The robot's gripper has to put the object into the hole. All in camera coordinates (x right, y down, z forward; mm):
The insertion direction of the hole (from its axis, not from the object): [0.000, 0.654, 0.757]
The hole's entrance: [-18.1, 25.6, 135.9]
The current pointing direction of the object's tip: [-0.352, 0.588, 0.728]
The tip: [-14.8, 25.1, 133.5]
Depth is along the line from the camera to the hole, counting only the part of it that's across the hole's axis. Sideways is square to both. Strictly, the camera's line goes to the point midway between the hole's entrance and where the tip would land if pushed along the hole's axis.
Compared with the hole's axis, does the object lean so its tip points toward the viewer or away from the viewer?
away
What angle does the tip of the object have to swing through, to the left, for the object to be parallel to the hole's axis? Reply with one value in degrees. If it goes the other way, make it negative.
-20
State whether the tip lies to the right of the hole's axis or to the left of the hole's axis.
right
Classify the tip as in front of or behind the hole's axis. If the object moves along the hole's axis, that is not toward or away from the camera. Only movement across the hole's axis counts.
in front
